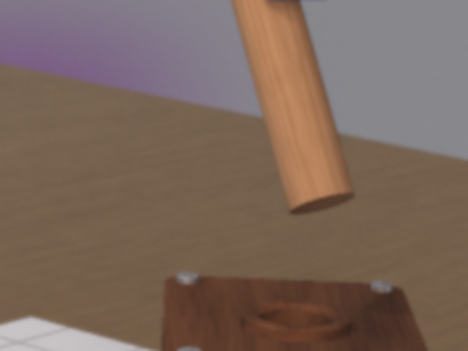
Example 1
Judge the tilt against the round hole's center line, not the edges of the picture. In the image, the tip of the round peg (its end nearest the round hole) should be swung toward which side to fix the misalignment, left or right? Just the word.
left

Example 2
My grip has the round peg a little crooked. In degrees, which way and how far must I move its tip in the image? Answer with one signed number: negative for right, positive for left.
19°

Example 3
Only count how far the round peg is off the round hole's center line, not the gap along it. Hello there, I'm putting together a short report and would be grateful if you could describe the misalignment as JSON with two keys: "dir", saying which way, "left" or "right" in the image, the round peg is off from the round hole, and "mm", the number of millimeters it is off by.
{"dir": "right", "mm": 4.2}

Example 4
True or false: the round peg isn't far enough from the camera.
False

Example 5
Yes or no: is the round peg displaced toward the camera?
No

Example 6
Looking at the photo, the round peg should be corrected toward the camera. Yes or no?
Yes

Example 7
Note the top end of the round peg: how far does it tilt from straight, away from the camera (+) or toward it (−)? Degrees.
24°

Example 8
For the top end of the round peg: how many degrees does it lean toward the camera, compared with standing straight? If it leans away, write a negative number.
-24°

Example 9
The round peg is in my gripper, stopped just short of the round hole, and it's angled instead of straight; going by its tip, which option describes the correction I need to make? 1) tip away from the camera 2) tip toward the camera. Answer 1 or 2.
1
